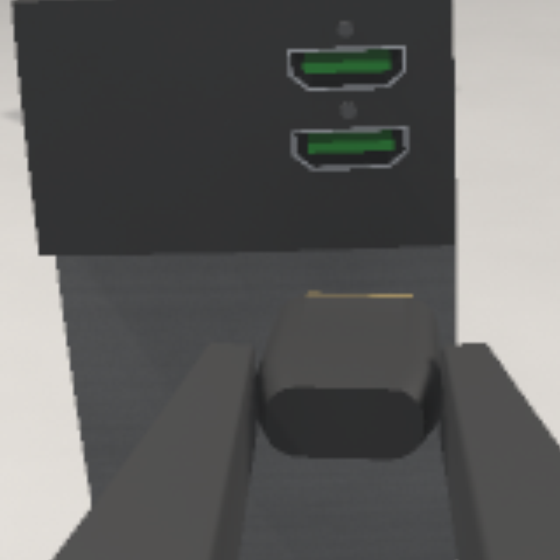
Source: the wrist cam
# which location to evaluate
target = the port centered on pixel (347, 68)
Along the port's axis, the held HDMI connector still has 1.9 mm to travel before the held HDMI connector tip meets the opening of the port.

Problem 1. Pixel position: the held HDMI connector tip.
(359, 309)

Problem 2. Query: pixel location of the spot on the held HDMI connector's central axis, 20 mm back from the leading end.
(351, 365)

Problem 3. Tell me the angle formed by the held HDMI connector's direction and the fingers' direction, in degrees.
4

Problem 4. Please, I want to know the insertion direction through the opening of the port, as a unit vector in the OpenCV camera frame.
[0.00, -0.22, 0.97]

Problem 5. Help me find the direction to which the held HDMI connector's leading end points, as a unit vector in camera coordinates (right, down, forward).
[0.06, -0.13, 0.99]

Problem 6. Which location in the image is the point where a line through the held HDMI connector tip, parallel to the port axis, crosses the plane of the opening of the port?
(359, 303)

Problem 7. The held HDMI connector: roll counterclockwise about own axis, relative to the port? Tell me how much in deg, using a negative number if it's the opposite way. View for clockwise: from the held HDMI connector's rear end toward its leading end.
-2

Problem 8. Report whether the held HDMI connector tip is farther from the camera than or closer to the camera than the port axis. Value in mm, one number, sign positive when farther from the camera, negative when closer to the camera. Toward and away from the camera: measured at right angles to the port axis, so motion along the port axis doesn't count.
32.8

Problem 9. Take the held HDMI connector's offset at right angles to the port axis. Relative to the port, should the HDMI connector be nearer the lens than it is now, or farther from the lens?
Nearer

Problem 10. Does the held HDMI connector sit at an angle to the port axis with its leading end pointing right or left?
Right

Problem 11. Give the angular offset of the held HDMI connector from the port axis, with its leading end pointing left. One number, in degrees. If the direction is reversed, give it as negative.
-3
